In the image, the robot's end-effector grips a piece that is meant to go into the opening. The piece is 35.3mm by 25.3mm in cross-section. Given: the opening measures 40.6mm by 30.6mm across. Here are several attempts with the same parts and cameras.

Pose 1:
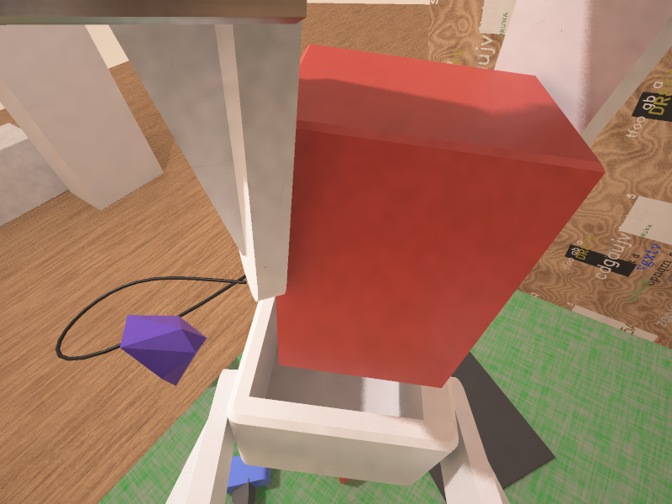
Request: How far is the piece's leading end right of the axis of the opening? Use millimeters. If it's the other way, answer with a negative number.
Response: 3.7
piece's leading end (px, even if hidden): (362, 327)
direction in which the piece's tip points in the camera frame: [-0.10, 0.68, 0.72]

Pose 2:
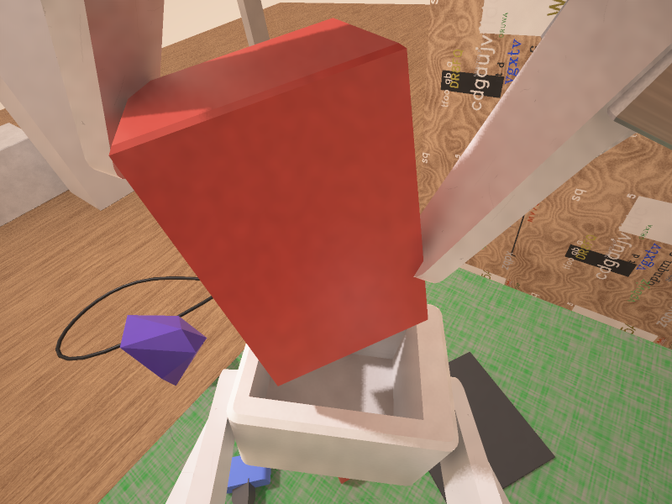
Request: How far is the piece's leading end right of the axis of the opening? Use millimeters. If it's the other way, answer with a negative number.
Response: -3.3
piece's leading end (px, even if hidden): (336, 311)
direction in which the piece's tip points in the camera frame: [0.22, 0.70, 0.68]

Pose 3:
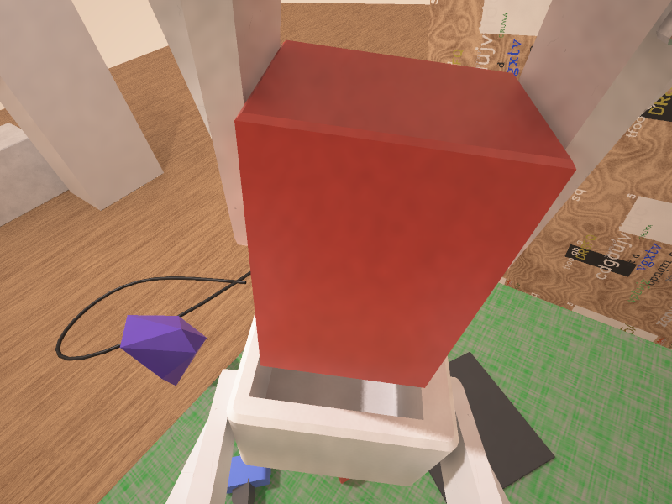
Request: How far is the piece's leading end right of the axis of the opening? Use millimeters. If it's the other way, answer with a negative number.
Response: 0.0
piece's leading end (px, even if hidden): (346, 327)
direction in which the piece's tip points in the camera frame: [-0.10, 0.68, 0.72]

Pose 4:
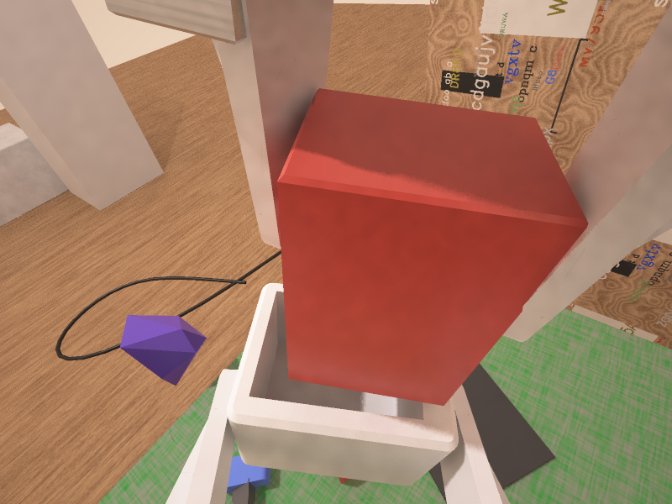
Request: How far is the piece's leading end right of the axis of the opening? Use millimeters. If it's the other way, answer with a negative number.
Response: 6.4
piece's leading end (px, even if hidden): (369, 343)
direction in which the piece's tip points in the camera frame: [-0.07, 0.67, 0.74]

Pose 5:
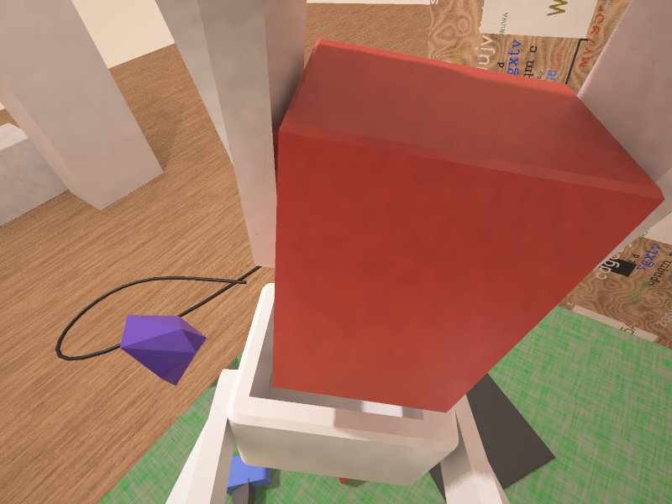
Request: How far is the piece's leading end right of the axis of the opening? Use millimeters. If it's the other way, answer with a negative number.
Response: 4.4
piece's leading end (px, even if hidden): (362, 344)
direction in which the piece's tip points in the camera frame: [-0.14, 0.68, 0.72]

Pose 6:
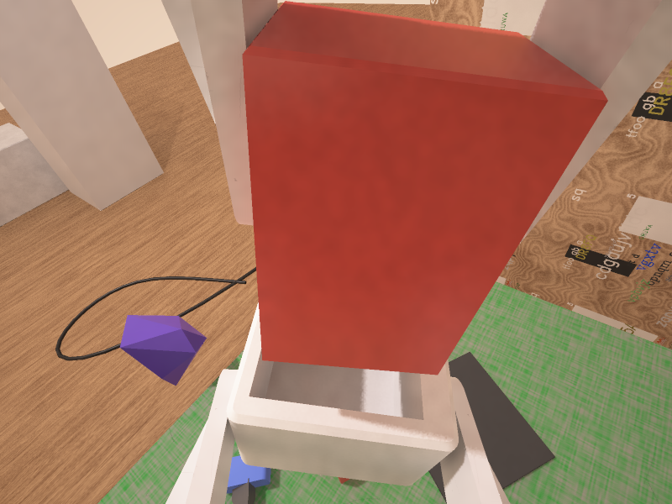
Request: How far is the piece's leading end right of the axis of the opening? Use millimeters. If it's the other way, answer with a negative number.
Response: 0.4
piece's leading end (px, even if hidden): (350, 317)
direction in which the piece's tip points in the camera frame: [-0.11, 0.72, 0.68]

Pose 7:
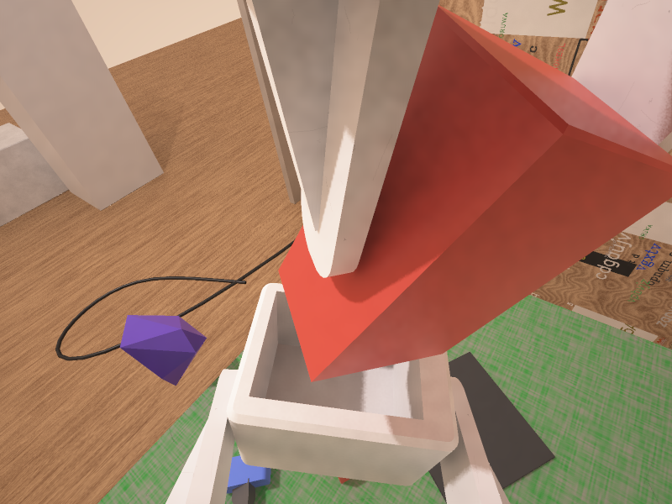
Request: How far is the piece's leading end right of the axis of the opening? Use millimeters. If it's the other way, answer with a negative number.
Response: 2.7
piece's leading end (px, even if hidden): (361, 315)
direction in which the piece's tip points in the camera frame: [-0.42, 0.61, 0.66]

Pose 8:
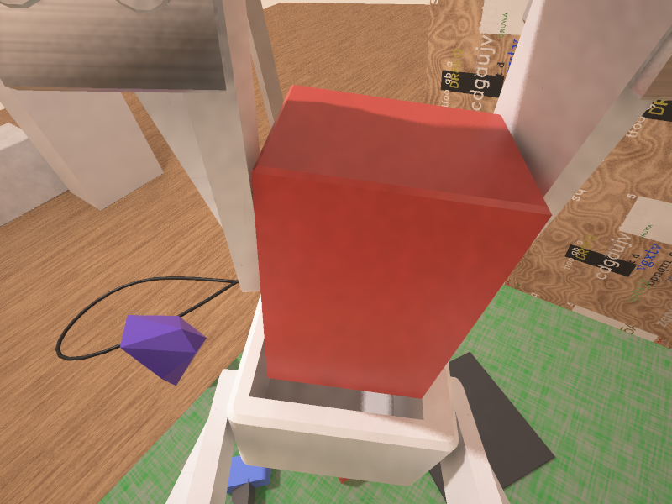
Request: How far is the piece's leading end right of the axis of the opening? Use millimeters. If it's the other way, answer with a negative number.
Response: 1.1
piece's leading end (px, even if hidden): (348, 340)
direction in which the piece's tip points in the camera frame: [-0.10, 0.69, 0.72]
